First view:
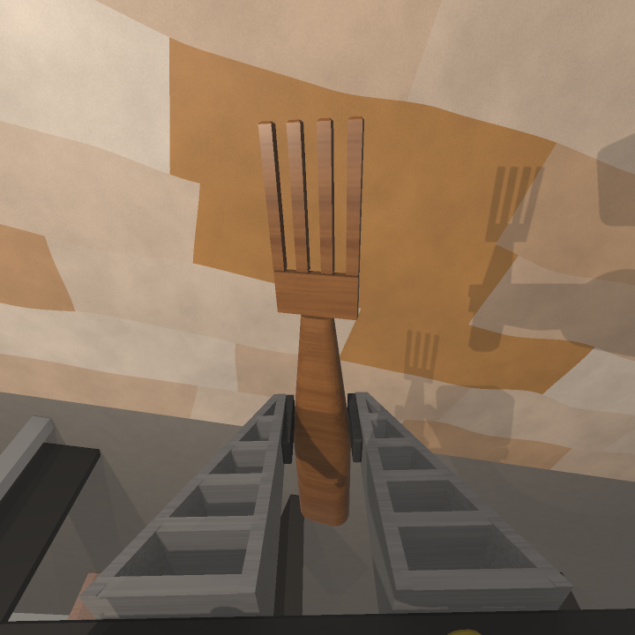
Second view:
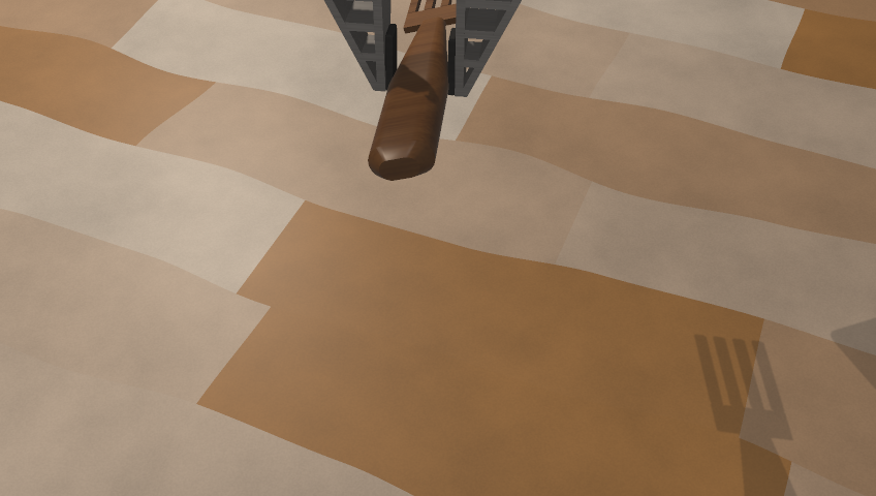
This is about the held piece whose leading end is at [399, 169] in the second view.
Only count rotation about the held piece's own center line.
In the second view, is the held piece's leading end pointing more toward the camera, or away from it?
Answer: Toward
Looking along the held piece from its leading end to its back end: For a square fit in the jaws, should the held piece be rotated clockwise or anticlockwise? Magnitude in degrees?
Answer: 16° clockwise
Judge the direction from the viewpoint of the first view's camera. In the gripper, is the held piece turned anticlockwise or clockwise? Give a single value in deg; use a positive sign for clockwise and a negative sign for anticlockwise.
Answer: 16
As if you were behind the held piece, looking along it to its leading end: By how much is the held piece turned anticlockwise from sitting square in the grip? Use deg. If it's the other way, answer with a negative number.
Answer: -16
